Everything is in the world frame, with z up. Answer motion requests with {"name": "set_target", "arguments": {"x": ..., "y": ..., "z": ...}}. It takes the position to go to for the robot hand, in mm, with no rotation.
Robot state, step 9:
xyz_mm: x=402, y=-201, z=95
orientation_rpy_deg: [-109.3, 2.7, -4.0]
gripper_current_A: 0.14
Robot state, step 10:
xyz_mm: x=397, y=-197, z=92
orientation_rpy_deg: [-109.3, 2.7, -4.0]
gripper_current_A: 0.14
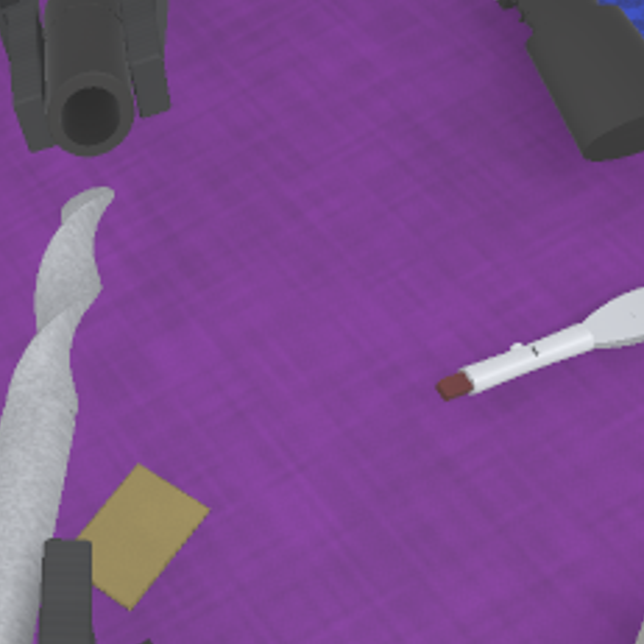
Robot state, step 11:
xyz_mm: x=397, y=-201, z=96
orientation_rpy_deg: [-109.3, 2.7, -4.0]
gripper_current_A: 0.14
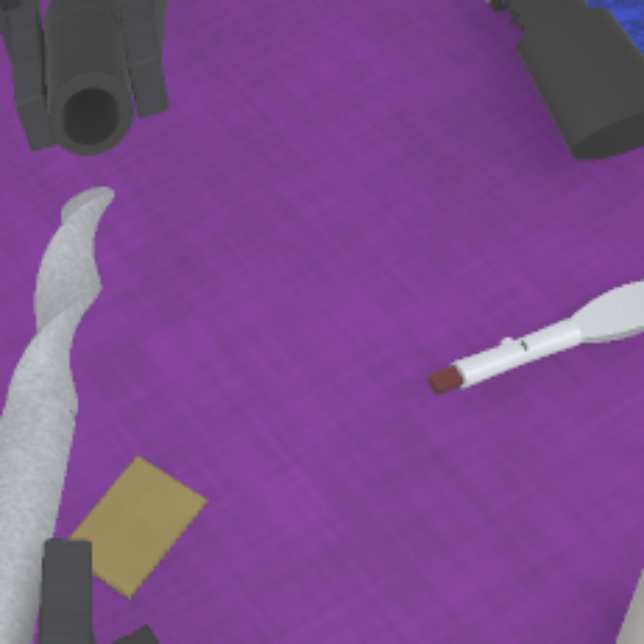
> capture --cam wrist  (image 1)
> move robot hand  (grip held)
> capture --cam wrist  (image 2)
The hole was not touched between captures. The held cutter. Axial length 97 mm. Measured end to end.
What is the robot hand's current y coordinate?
-201
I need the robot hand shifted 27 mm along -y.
{"name": "set_target", "arguments": {"x": 397, "y": -228, "z": 96}}
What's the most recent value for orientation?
[-109.3, 2.7, -4.0]
